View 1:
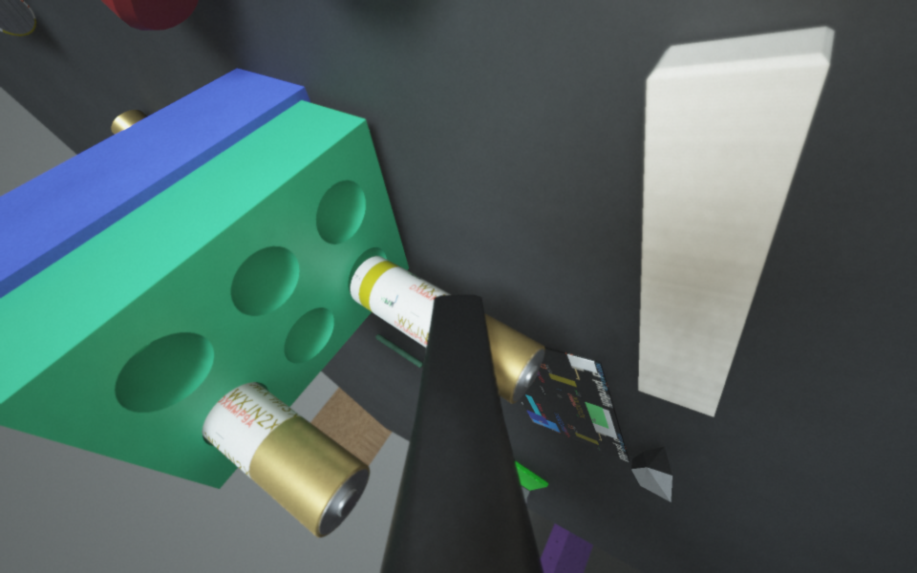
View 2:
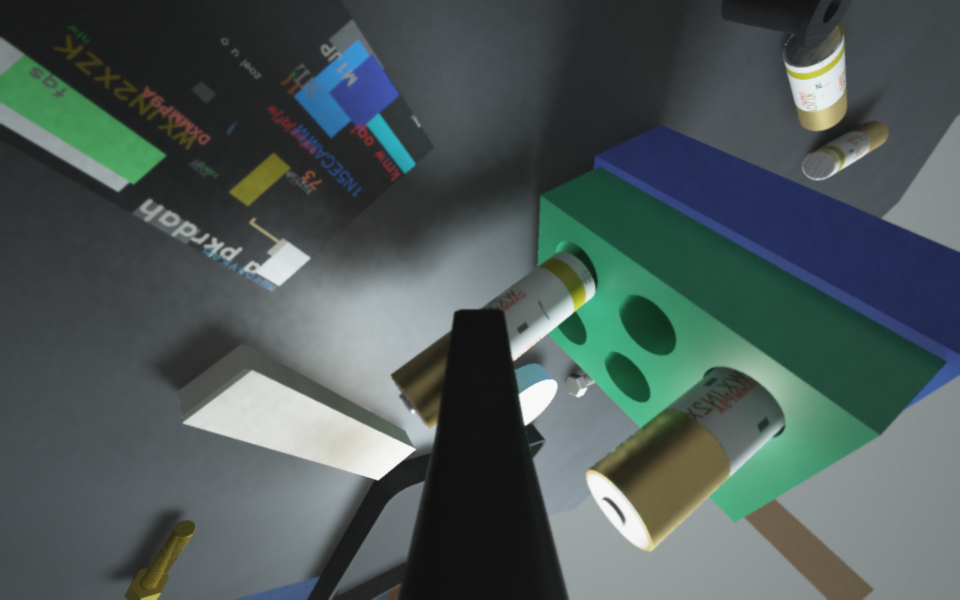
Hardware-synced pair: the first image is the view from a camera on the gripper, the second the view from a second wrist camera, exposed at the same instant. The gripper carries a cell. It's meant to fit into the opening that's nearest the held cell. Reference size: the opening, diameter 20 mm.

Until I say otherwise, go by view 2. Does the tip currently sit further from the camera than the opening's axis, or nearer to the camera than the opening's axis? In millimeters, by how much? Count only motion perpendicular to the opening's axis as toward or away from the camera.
Nearer, 1 mm

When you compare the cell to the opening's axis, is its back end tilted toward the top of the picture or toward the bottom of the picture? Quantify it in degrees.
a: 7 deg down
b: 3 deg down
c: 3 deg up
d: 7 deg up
a

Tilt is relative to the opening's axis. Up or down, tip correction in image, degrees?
Down 7°

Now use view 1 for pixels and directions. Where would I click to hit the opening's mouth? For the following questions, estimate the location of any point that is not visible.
x=368, y=273

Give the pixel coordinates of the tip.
x=370, y=279

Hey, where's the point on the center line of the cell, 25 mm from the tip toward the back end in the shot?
x=422, y=310

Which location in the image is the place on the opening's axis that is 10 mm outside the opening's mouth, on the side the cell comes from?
x=389, y=283

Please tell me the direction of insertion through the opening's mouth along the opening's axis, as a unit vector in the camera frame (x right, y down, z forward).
[-0.85, -0.38, 0.37]

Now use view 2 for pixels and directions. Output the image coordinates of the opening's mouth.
x=575, y=268

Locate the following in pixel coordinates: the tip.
x=573, y=275

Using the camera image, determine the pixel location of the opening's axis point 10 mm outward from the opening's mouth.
x=552, y=282

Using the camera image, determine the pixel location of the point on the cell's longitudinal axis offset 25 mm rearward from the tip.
x=517, y=318

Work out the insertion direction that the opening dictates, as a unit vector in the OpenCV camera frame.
[0.83, -0.46, 0.31]

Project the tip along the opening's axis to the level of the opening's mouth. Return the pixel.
x=579, y=271

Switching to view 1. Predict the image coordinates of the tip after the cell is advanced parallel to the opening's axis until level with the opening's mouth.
x=365, y=276

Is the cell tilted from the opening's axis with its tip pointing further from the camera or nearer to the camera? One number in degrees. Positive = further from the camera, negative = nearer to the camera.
6
